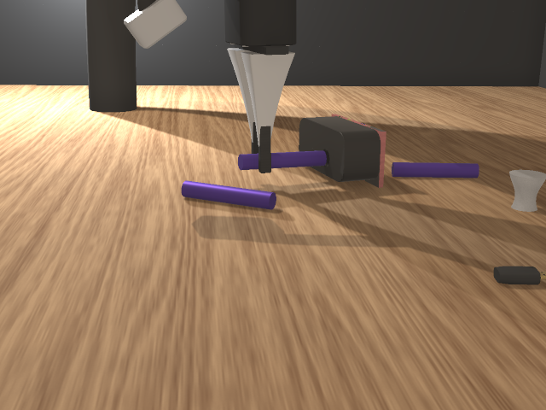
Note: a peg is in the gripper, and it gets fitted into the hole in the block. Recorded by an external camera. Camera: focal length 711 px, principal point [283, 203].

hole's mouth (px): [325, 158]
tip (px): [323, 158]
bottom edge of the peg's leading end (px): [323, 165]
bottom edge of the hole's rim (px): [326, 165]
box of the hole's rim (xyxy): [322, 150, 328, 165]
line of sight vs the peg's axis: 64°
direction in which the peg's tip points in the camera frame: [0.92, -0.07, 0.39]
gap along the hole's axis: 2.4 mm
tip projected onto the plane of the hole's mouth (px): [325, 158]
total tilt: 2°
